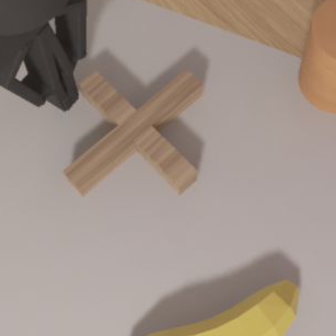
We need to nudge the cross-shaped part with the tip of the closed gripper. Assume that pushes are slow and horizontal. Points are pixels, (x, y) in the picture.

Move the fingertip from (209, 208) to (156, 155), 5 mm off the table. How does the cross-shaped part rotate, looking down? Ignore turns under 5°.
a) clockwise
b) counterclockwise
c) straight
c
